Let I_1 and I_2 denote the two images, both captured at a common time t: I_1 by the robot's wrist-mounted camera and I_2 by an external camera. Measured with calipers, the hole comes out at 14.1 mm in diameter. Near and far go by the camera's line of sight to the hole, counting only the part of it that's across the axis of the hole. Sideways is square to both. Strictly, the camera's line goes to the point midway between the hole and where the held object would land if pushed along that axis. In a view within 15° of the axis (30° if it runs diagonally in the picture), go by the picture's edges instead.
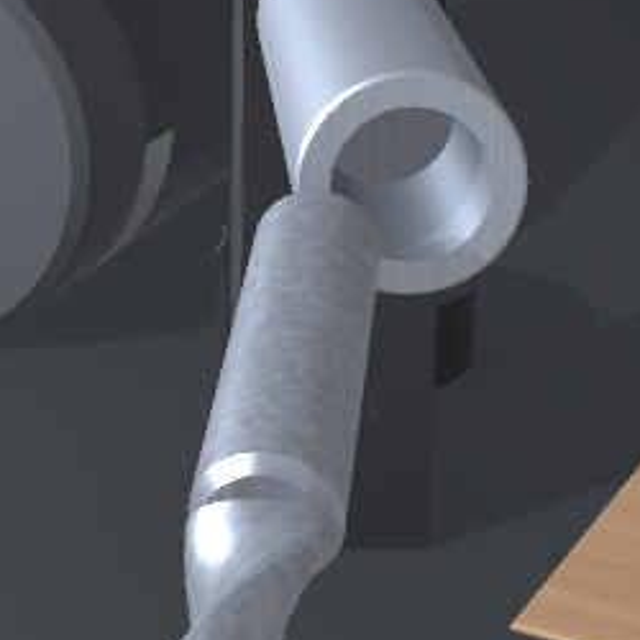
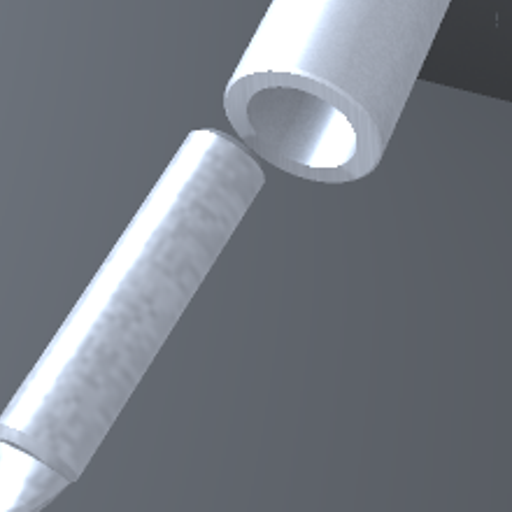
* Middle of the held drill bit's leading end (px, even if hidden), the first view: (318, 240)
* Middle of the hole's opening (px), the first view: (411, 185)
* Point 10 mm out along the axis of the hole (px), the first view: (426, 222)
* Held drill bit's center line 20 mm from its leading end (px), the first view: (295, 365)
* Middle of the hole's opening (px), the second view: (301, 127)
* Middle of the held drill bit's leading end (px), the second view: (231, 151)
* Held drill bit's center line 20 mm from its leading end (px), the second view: (137, 295)
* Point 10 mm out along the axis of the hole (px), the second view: (268, 194)
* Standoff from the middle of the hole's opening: 2.9 mm
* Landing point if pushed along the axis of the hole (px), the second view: (240, 132)
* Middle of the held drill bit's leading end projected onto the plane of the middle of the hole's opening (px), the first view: (316, 229)
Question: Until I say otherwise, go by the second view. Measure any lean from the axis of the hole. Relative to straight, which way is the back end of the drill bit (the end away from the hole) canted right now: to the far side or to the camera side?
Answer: Far side
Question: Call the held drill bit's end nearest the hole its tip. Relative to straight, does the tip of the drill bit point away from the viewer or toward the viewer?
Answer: toward
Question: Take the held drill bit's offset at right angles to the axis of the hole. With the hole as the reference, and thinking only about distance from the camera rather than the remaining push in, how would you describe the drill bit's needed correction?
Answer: Closer to the camera
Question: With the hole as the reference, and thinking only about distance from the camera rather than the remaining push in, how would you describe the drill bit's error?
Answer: Further from the camera than the target
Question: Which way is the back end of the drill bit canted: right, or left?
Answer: It's canted left.
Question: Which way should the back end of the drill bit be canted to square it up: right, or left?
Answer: It should be canted right.
